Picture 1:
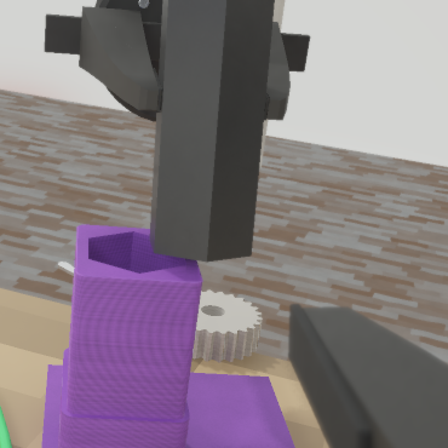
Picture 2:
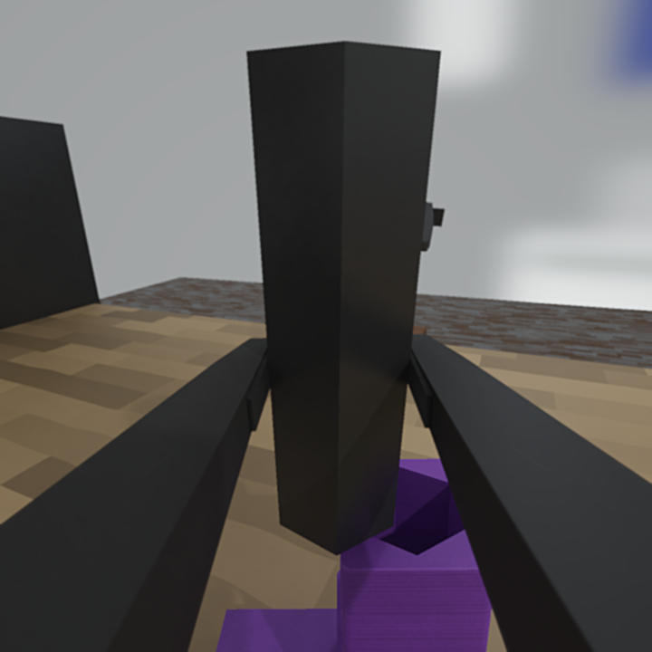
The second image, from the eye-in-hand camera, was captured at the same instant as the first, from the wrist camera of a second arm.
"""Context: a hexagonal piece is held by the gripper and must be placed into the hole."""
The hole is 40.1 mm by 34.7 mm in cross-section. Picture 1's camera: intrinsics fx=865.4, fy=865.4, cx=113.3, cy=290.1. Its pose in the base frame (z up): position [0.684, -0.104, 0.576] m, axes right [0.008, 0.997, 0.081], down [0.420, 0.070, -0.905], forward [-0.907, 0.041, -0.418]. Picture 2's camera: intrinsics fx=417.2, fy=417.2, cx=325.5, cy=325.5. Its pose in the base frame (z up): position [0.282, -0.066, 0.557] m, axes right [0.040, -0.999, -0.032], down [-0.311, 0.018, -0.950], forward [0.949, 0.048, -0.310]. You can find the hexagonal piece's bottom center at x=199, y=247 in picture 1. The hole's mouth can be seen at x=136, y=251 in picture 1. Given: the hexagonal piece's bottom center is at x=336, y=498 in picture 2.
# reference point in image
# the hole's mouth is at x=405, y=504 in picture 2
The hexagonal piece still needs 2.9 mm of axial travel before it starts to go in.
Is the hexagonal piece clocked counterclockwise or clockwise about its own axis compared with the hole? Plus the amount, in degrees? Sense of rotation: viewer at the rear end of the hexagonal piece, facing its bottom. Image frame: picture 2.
0°

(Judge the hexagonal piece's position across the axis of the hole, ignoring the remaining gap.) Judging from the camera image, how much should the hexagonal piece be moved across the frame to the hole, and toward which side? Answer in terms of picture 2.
22 mm toward the right

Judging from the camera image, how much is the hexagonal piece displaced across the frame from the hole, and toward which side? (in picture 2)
22 mm toward the left

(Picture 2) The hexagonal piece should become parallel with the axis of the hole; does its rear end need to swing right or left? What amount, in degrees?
3° left

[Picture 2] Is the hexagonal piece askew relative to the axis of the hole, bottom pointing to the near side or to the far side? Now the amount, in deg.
8° to the far side

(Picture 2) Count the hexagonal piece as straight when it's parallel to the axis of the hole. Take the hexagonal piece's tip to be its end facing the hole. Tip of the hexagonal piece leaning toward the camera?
No
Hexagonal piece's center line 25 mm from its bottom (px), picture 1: x=204, y=179
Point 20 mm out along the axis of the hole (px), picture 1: x=141, y=198
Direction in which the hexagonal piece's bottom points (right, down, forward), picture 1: [-0.04, 0.96, 0.29]
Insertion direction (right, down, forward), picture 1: [-0.08, 0.90, 0.42]
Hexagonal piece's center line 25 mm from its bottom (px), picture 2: x=337, y=438
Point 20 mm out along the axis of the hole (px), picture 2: x=407, y=452
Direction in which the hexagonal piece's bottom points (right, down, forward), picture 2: [0.00, 0.90, 0.44]
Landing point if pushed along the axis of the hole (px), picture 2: x=336, y=505
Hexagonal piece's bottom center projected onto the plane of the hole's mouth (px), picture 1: x=198, y=254
